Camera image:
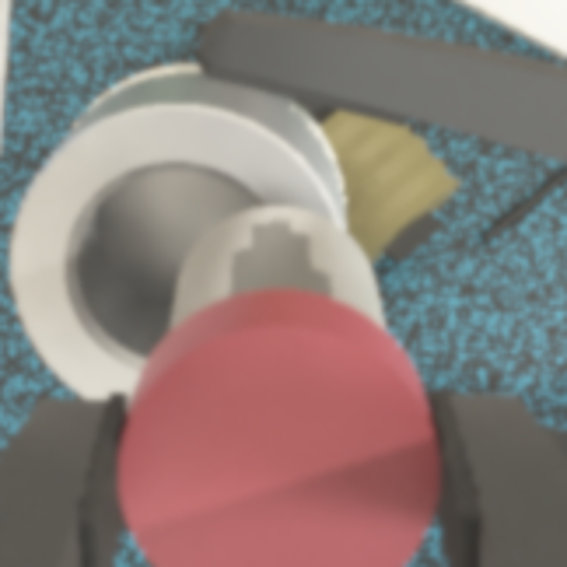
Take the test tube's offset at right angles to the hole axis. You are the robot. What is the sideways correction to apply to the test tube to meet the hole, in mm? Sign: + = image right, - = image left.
-12 mm
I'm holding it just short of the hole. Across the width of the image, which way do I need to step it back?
To the left.
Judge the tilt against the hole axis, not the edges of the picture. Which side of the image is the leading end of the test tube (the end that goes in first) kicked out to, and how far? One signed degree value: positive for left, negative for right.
1.8°
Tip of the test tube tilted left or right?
Left
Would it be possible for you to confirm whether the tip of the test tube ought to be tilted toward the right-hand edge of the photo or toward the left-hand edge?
It ought to be tilted toward the right-hand edge.
